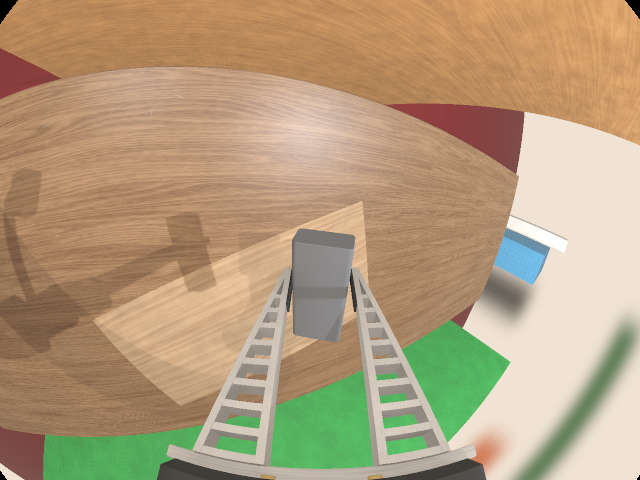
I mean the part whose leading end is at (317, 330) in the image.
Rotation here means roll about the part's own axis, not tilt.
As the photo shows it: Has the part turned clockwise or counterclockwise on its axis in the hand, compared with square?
Clockwise

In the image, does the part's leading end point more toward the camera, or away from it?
Away
